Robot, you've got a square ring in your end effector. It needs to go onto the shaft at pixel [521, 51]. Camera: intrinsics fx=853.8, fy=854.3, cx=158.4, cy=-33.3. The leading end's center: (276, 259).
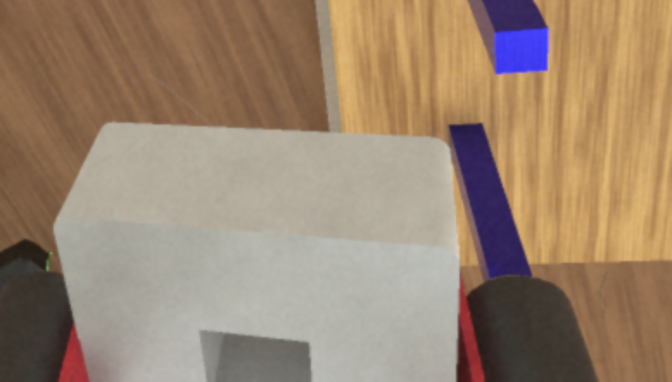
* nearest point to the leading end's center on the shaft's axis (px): (598, 223)
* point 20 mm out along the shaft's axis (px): (565, 149)
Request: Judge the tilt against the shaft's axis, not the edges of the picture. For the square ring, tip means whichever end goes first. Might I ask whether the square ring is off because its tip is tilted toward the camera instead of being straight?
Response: No
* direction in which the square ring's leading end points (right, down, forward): [0.24, -0.44, 0.86]
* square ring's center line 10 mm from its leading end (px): (263, 334)
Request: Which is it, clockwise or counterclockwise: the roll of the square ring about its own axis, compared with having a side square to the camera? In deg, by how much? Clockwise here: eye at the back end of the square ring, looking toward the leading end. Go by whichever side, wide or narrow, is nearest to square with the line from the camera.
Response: counterclockwise, 11°
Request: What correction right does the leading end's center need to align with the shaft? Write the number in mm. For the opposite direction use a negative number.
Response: 32.7
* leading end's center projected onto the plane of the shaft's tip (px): (278, 90)
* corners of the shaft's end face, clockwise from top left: (495, 32), (548, 28), (547, 70), (495, 74)
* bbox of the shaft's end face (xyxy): [495, 28, 548, 74]
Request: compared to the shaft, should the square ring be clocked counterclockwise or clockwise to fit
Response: counterclockwise
